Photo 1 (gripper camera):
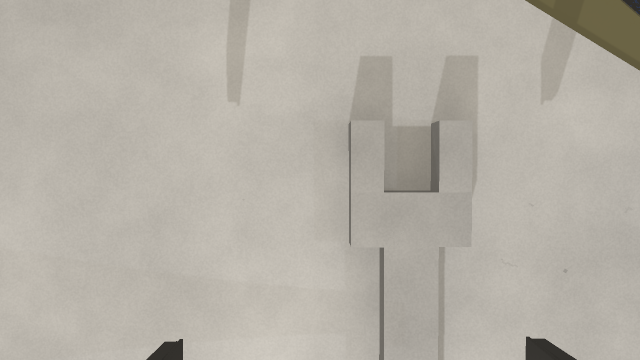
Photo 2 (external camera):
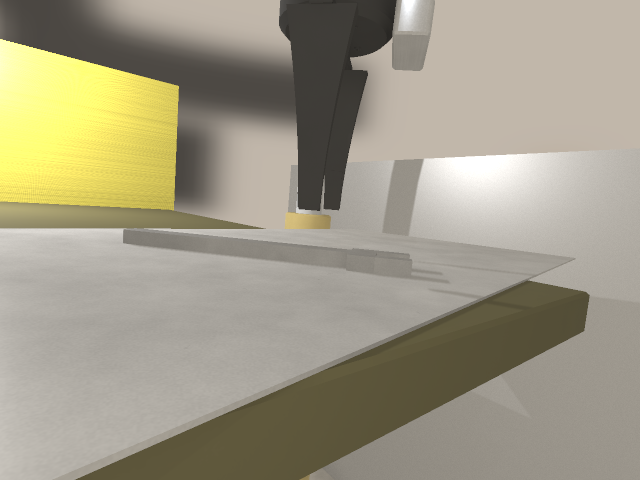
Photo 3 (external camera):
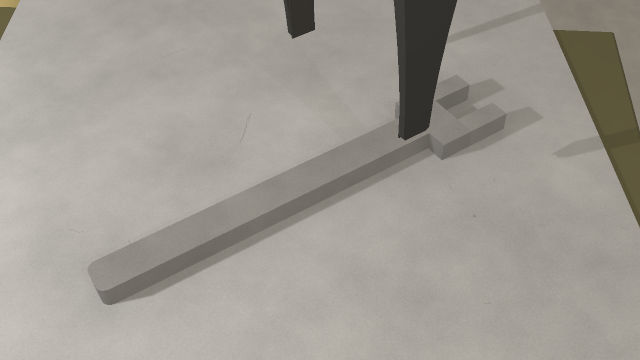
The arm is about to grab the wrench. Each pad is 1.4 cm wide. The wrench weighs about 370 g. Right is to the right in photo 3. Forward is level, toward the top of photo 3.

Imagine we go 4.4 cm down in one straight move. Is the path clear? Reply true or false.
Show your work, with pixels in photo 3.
Path of the gripper's tip: (352, 79) to (353, 144)
Height above the table: 3.7 cm to -0.7 cm
After 3.8 cm, a finger hits the table at (418, 183).
Answer: false
